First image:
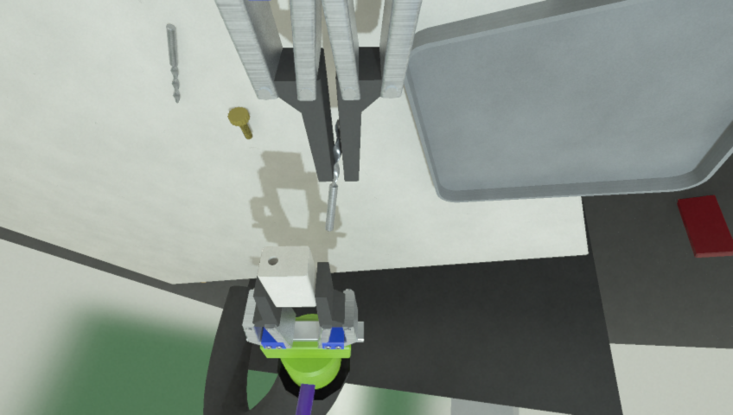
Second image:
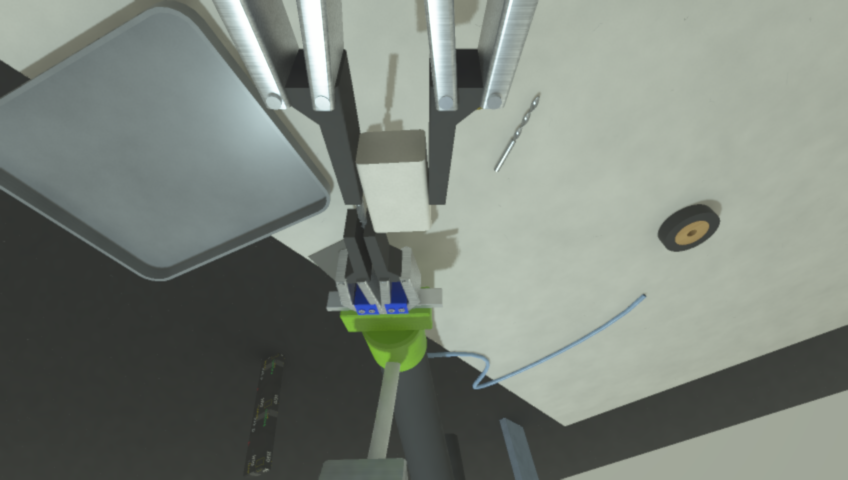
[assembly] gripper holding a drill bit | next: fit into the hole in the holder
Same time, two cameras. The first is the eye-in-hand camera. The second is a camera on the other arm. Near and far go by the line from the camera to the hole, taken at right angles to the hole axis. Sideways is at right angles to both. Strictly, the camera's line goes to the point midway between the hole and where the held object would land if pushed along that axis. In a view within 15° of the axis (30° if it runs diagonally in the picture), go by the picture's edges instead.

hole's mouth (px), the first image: (273, 260)
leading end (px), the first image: (329, 229)
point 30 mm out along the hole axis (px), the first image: (258, 230)
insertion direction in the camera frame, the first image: [0.00, 0.59, 0.81]
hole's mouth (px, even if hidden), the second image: (415, 215)
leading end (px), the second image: (359, 200)
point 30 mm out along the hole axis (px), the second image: (420, 251)
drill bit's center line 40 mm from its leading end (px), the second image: (363, 222)
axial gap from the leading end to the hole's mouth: 5.6 mm
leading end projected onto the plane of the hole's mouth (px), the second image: (356, 193)
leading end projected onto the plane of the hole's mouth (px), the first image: (330, 234)
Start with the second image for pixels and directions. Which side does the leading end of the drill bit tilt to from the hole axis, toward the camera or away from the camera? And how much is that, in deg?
toward, 24.3 degrees
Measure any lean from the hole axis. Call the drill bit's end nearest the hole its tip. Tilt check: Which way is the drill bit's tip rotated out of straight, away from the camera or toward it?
The tip is rotated 24.3° toward the camera.
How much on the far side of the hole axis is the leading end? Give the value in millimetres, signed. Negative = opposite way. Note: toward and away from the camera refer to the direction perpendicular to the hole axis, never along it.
22.6
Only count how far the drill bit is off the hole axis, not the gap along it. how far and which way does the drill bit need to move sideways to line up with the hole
26.1 mm right
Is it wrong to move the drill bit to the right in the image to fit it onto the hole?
No
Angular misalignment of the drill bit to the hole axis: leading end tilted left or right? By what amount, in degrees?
right, 3.7 degrees
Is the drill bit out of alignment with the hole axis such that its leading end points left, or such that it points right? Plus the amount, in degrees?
right, 3.7 degrees
